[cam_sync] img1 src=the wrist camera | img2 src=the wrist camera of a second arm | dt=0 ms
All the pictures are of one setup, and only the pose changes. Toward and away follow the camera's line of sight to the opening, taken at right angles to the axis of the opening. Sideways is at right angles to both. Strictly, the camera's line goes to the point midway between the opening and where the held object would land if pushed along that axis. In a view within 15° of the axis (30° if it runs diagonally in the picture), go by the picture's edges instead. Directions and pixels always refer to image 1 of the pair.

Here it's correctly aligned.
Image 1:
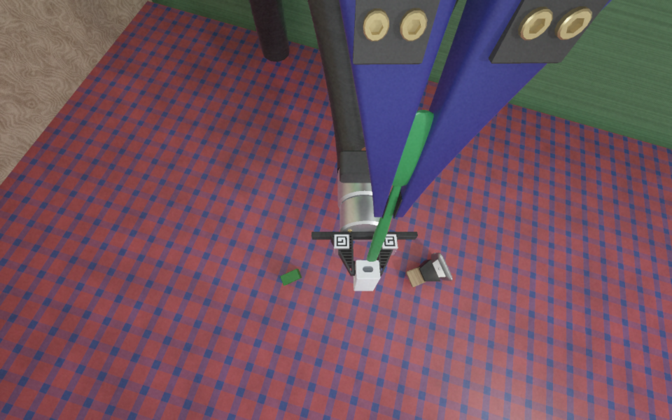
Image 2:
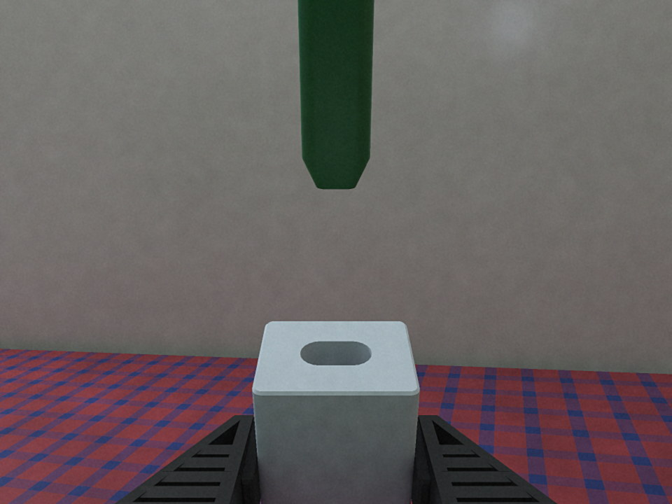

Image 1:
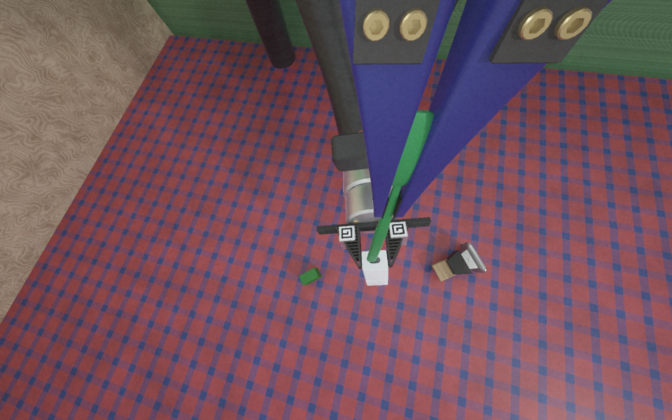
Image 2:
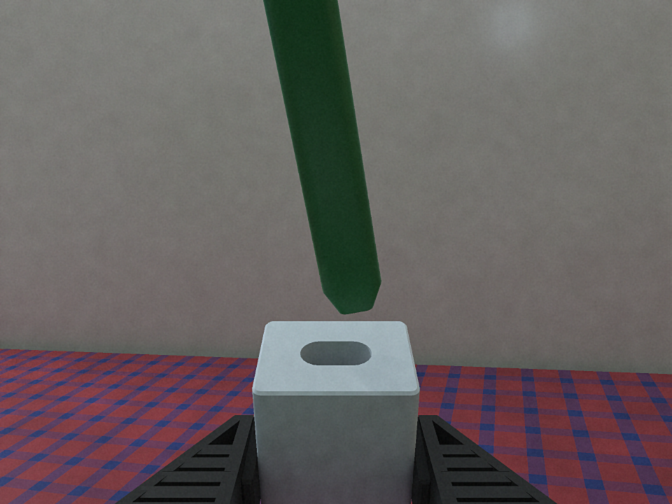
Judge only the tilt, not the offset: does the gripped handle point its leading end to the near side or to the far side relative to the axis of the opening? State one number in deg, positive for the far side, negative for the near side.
1
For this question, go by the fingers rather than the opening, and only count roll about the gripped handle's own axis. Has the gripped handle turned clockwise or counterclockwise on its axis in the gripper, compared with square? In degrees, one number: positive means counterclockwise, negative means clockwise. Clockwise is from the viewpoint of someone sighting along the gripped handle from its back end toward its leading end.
3
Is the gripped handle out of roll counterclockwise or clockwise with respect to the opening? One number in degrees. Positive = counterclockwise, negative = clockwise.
3
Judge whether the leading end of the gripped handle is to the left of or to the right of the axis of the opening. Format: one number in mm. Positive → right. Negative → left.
-3.2
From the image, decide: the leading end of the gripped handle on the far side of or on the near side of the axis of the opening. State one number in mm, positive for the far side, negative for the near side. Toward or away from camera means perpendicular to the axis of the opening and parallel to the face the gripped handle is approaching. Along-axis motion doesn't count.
-2.3
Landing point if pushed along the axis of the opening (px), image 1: [371, 262]
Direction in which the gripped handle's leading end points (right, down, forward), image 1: [0.01, 0.53, 0.85]
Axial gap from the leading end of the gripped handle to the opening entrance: 6.5 mm
